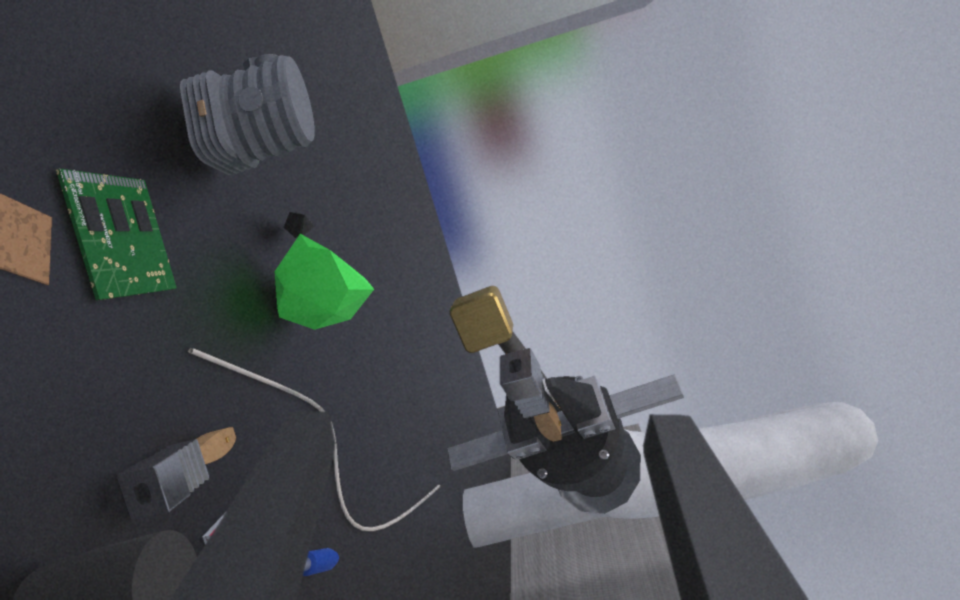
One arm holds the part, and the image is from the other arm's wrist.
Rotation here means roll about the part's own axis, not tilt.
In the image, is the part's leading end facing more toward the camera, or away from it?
toward

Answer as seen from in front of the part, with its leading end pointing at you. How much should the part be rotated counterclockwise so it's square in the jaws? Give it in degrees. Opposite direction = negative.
7

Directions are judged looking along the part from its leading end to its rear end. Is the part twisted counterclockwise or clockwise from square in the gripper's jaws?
clockwise

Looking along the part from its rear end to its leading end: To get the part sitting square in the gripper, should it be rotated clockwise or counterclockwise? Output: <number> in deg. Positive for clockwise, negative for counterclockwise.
7
